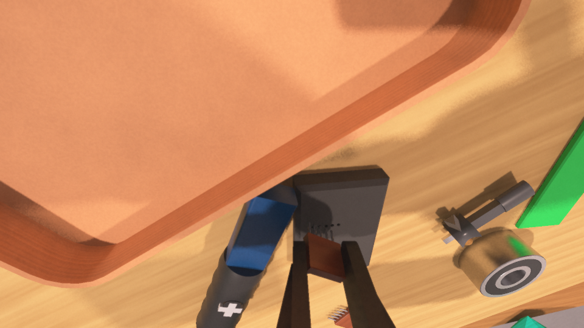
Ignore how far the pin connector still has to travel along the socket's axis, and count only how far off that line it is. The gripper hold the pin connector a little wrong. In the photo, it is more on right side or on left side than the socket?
Left side

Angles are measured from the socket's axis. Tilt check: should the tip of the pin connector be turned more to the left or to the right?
left

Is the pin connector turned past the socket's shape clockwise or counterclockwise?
clockwise

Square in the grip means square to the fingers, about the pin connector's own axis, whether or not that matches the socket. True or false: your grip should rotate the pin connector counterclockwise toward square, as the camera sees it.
True

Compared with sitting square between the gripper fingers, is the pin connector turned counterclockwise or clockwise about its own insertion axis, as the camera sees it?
Clockwise

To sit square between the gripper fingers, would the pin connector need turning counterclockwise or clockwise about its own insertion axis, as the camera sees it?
Counterclockwise

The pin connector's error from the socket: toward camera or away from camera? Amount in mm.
Toward camera, 1.4 mm.
